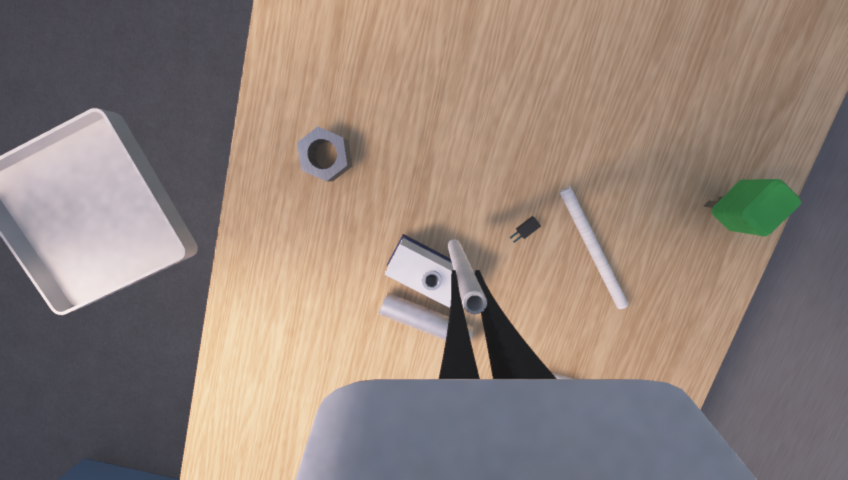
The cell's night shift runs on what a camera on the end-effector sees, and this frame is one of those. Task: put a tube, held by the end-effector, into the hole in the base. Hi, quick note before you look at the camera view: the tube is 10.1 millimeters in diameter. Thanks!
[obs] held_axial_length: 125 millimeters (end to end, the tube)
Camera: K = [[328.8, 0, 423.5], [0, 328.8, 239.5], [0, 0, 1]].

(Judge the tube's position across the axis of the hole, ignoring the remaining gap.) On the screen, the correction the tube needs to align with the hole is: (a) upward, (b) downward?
(b) downward
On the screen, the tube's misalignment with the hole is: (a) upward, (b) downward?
(a) upward
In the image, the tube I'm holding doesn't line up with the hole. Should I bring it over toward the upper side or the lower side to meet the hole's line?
lower
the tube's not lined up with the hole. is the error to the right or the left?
to the right
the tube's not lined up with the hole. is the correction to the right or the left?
to the left
